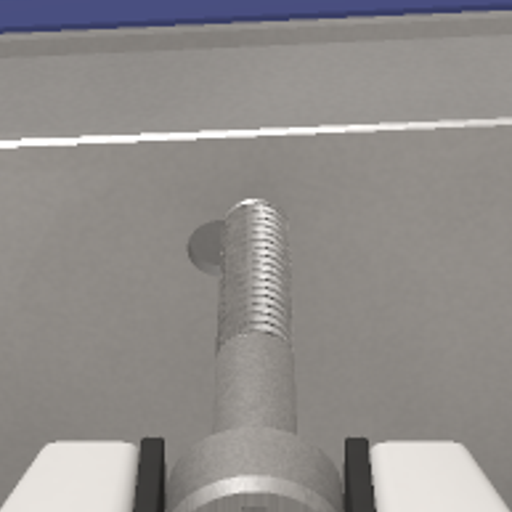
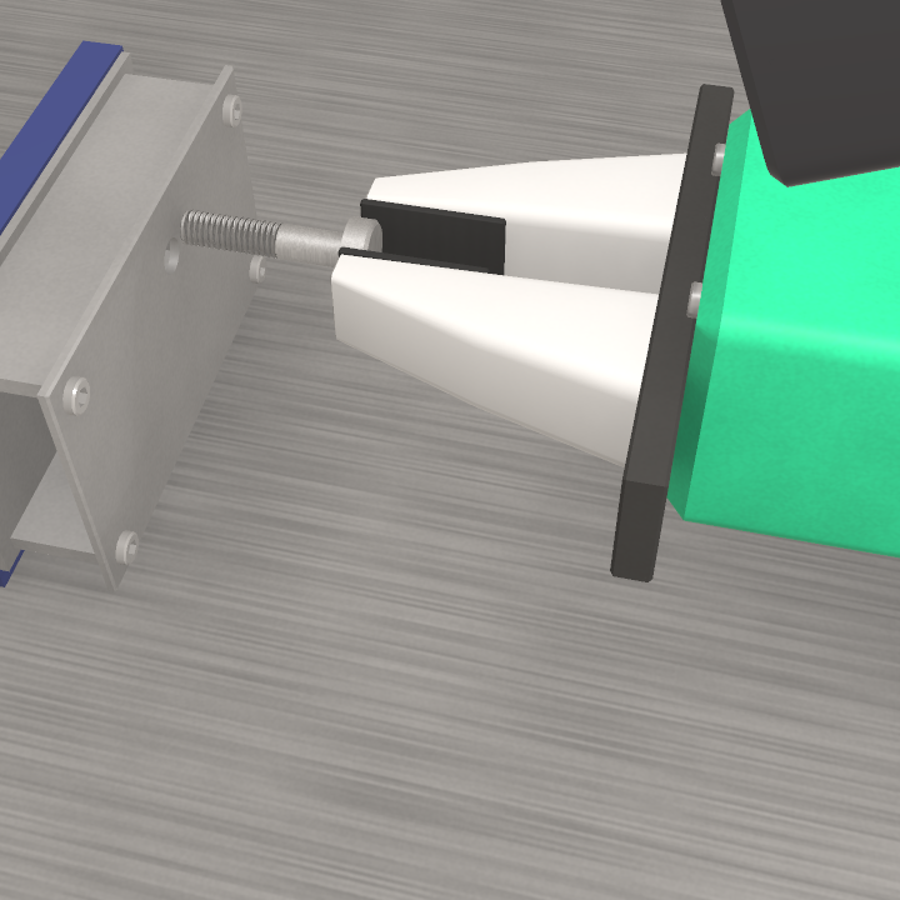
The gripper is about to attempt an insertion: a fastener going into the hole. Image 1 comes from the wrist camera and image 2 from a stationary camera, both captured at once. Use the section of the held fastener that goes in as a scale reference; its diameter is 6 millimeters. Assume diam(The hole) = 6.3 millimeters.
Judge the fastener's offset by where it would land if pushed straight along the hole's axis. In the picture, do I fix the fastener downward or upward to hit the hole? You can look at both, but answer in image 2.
Fix it downward in the picture.
